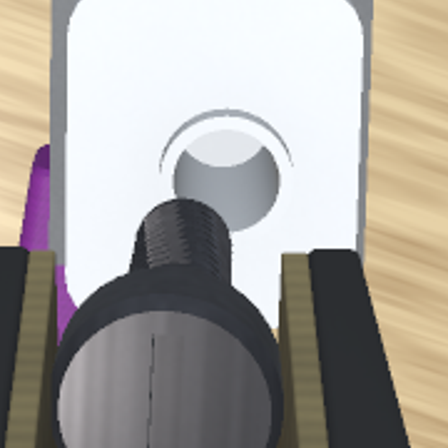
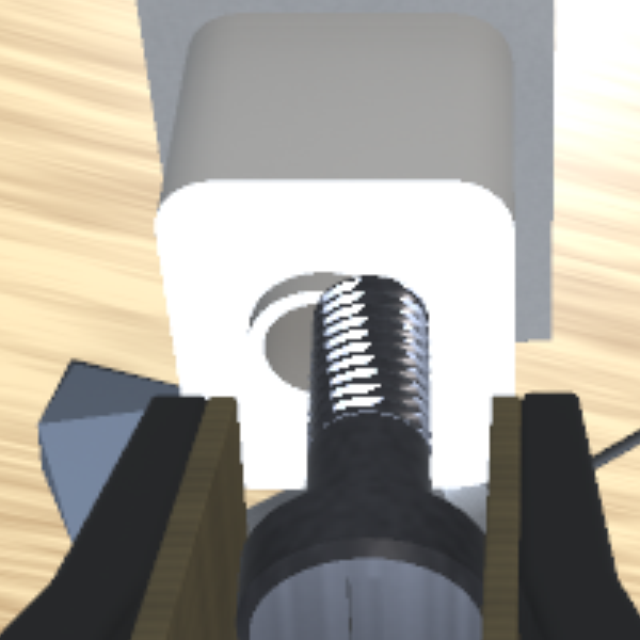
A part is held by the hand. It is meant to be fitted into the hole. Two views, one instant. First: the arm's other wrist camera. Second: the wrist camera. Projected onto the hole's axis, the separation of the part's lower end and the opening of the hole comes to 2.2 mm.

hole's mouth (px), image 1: x=226, y=181
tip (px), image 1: x=183, y=242
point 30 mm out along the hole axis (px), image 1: x=233, y=303
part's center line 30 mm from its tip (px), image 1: x=168, y=380
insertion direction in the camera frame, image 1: [0.01, -0.14, 0.99]
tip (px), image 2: x=370, y=316
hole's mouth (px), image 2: x=326, y=350
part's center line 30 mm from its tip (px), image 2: x=367, y=581
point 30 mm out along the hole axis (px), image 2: x=303, y=611
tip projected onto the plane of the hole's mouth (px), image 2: x=371, y=299
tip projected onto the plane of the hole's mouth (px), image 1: x=183, y=234
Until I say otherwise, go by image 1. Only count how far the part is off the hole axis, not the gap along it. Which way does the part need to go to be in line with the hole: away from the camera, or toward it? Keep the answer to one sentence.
It needs to go toward the camera.
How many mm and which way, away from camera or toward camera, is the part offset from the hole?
6 mm away from the camera.
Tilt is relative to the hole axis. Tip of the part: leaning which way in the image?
Right
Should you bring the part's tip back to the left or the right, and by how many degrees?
The left, 2°
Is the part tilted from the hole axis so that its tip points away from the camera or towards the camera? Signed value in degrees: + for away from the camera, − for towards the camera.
0
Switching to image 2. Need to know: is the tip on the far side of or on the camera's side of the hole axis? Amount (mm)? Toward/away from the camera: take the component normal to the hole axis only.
camera's side, 6 mm
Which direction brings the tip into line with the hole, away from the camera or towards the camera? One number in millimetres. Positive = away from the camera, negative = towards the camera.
6
